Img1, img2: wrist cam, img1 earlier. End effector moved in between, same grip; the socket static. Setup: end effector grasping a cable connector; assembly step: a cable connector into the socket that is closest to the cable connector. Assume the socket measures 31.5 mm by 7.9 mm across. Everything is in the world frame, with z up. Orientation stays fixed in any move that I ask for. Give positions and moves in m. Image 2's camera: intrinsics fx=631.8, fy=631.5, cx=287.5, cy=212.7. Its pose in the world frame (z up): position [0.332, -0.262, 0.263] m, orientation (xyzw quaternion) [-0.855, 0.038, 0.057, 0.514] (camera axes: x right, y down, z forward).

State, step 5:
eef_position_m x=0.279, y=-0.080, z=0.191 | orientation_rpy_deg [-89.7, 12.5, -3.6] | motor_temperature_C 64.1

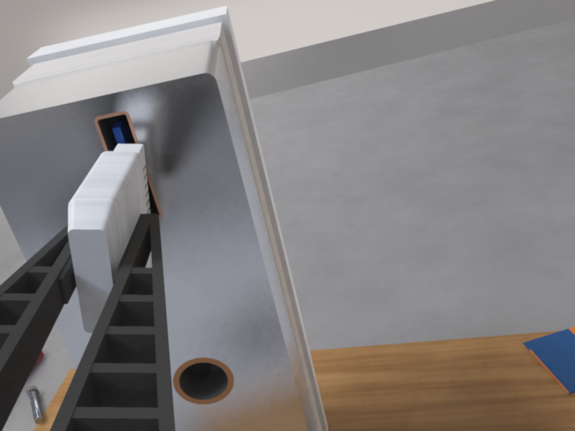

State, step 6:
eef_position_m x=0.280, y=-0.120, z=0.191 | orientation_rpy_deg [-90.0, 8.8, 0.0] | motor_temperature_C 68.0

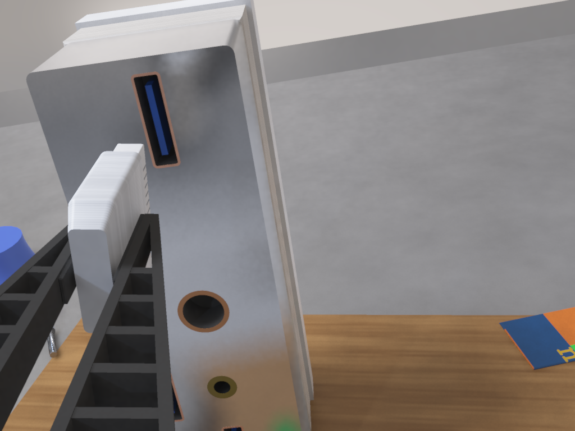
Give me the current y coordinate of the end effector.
-0.120
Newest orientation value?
[-90.0, 8.8, 0.0]
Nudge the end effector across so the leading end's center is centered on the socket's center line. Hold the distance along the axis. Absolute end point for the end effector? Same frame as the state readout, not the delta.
x=0.280, y=-0.120, z=0.198
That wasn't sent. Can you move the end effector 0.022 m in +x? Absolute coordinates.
x=0.302, y=-0.120, z=0.191
